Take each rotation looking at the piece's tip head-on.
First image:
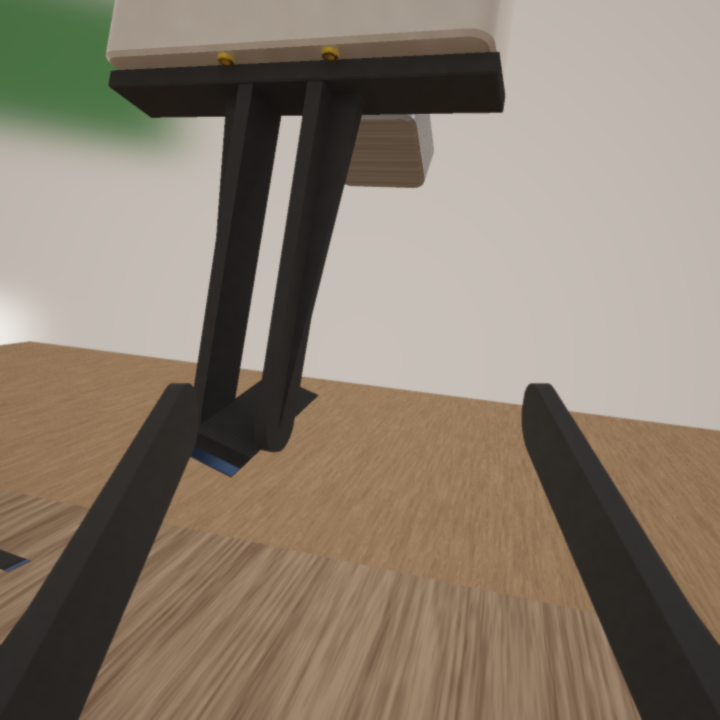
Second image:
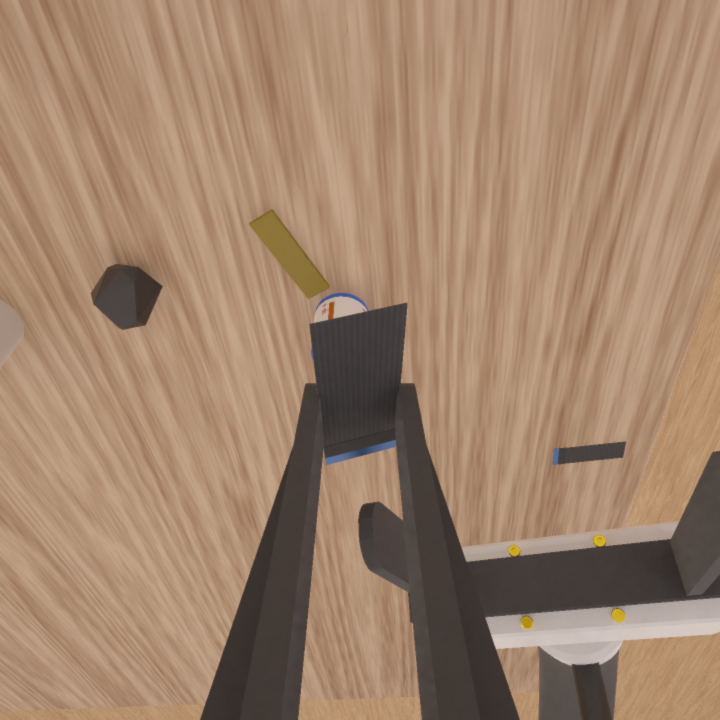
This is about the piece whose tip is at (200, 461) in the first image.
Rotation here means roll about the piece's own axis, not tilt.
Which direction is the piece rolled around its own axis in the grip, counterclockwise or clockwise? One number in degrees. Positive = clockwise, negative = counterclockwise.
16.3

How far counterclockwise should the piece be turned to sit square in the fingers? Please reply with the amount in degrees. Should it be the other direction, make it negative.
16.3
